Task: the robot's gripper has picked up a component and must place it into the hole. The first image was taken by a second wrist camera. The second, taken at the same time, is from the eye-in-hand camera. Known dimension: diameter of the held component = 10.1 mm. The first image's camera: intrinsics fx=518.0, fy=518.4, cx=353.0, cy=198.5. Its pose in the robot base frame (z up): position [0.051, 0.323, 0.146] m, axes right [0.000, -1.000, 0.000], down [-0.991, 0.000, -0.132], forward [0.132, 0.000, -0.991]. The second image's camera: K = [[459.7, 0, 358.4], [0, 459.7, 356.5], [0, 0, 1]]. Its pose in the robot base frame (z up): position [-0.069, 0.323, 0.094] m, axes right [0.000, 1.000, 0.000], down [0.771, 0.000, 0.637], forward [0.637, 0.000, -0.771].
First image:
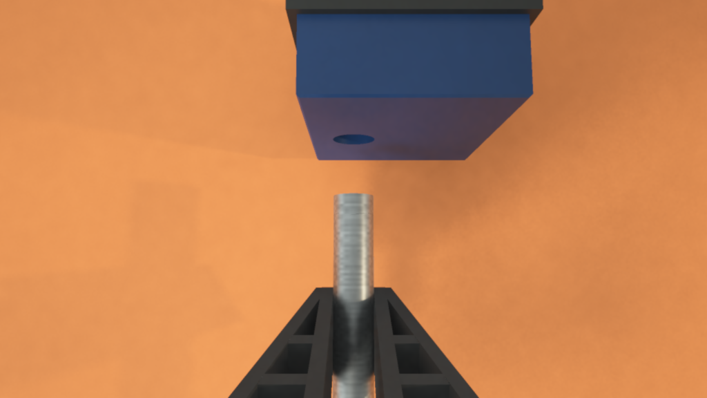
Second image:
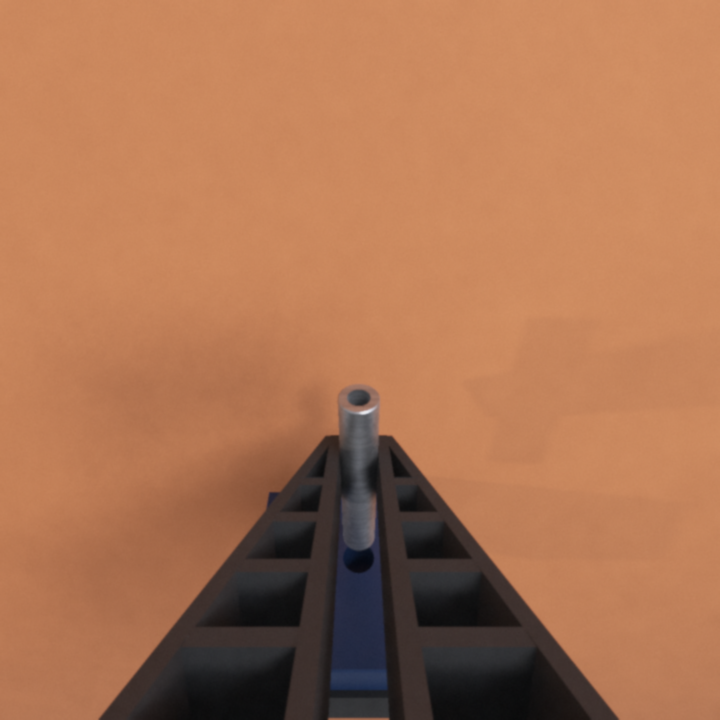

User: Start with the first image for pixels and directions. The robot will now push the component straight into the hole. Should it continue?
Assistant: Yes. It's lined up and straight, so guide it straight in.
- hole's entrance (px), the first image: (353, 139)
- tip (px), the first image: (353, 196)
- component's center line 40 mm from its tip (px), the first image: (353, 359)
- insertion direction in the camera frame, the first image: [0.00, -0.99, 0.13]
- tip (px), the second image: (358, 535)
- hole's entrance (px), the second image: (358, 557)
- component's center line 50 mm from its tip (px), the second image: (358, 431)
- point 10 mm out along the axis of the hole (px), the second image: (358, 542)
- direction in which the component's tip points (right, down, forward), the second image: [0.00, 0.77, 0.64]
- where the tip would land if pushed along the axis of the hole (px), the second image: (358, 557)
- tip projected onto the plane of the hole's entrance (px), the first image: (353, 139)
